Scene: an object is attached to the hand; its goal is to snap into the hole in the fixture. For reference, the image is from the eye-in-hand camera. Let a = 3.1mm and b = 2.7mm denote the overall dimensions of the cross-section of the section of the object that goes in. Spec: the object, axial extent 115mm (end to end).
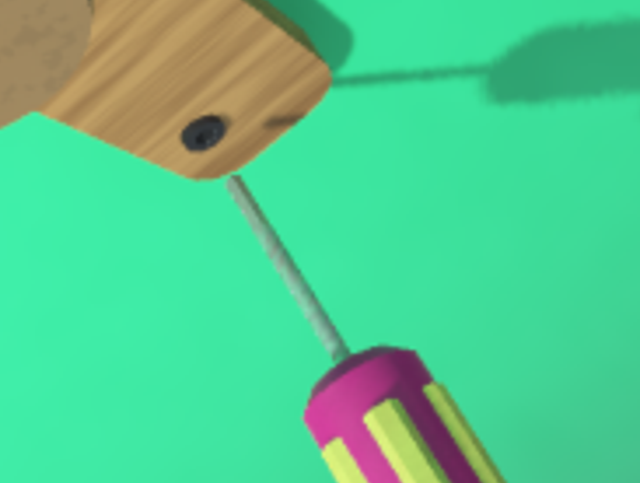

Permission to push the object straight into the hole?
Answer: Yes. It's lined up and straight, so push it straight in.
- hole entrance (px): (205,137)
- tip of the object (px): (232,180)
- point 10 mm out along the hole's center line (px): (235,185)
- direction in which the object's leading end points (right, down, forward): [-0.54, -0.83, 0.17]
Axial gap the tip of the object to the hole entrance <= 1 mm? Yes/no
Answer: no
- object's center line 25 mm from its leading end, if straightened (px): (309,304)
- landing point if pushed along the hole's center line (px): (205,137)
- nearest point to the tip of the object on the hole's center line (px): (232,180)
